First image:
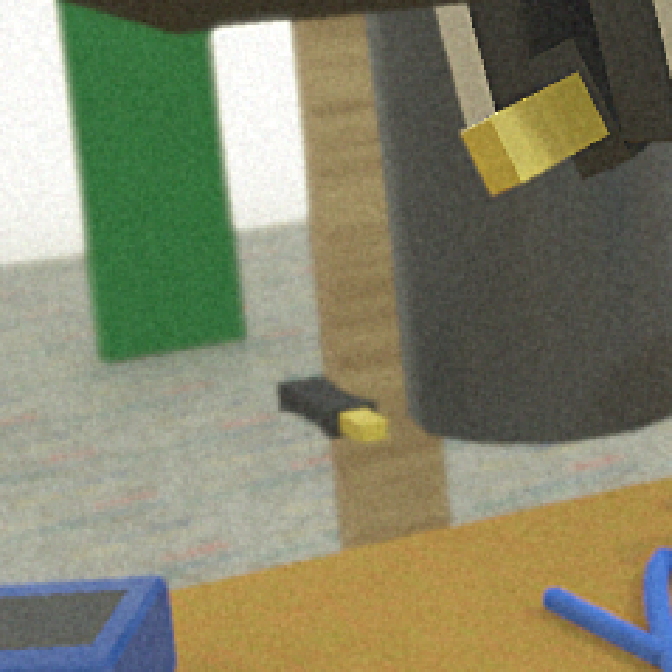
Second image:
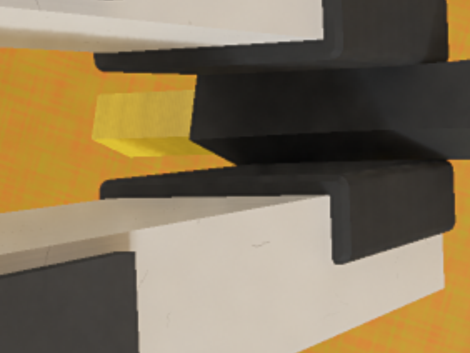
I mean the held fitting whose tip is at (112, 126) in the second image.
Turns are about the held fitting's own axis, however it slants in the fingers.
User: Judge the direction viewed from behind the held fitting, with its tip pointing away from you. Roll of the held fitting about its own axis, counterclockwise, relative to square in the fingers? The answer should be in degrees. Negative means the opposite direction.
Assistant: -18

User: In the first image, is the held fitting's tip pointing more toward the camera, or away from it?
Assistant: Toward

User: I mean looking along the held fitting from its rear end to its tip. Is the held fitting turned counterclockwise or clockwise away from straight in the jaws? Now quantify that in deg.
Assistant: 18 deg clockwise
